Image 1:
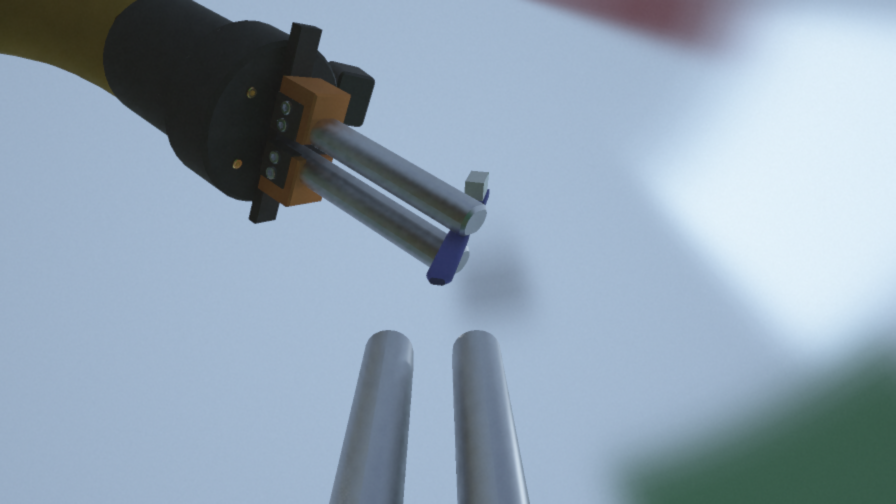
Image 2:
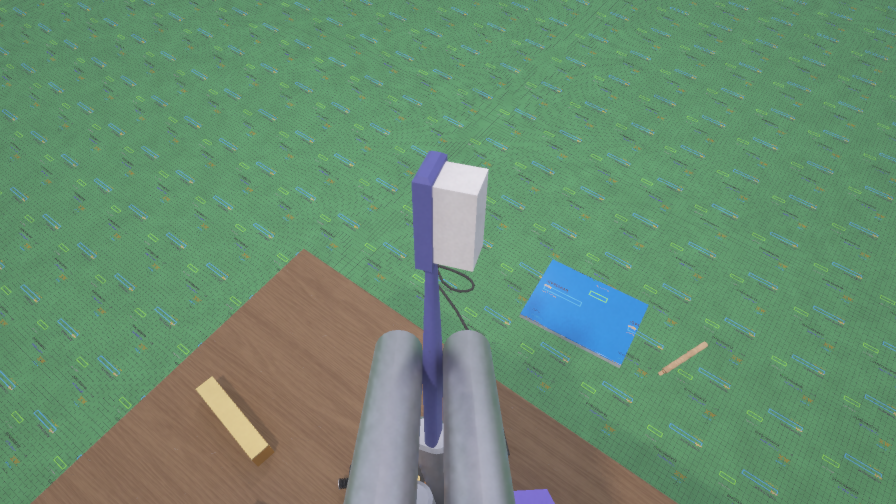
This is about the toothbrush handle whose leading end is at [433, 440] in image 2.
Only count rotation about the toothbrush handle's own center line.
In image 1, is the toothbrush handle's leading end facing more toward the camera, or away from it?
Toward
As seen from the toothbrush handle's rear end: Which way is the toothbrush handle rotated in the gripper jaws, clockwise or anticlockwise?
Clockwise
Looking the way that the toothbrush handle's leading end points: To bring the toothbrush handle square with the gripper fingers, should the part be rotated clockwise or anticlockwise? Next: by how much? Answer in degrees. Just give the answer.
17.3° anticlockwise
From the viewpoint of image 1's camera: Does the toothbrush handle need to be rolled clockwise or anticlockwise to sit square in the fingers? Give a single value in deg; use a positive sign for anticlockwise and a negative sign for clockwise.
-17.3
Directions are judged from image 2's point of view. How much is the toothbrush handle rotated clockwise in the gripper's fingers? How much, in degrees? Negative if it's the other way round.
17.3
